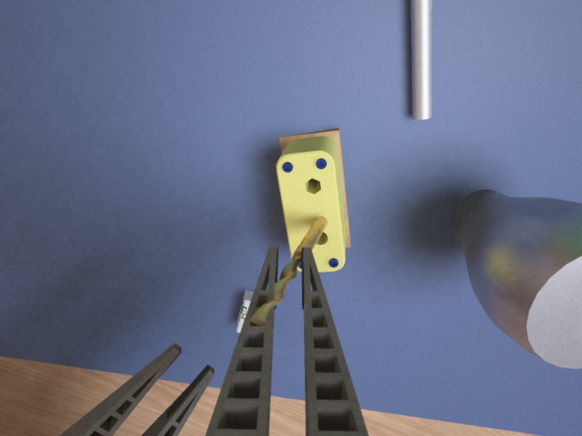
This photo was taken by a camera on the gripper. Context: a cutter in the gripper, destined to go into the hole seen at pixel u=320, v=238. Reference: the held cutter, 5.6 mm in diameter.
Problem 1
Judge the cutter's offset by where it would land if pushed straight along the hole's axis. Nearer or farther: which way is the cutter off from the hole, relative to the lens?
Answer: Nearer

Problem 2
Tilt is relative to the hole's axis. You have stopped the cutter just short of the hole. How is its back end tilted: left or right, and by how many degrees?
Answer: Left, 10°

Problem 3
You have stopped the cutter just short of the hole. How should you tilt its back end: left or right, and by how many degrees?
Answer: Right, 10°

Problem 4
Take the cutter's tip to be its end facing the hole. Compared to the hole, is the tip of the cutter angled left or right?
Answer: Right.
